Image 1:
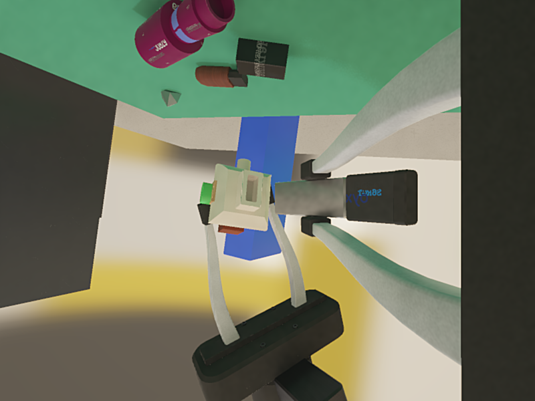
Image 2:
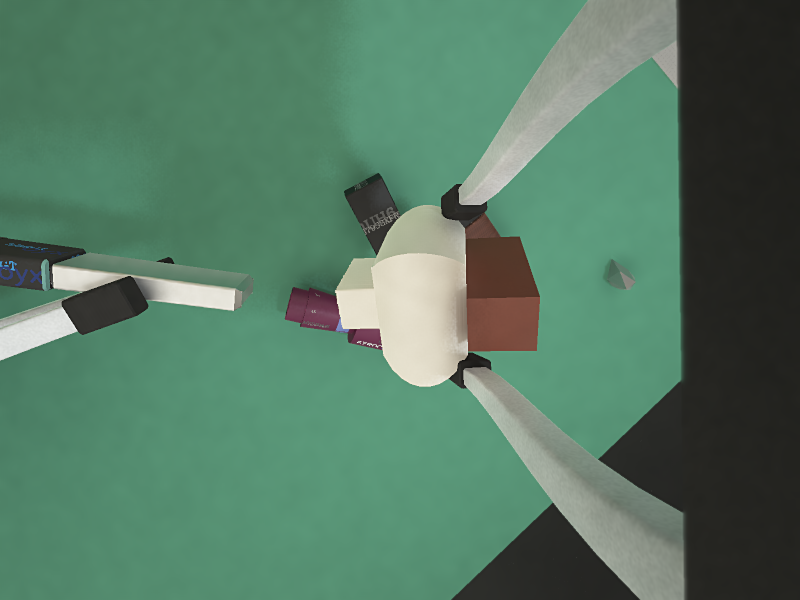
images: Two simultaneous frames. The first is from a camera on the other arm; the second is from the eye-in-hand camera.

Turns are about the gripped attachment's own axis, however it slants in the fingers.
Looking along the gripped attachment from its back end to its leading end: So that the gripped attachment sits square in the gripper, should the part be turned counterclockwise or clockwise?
clockwise

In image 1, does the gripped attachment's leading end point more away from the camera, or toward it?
toward
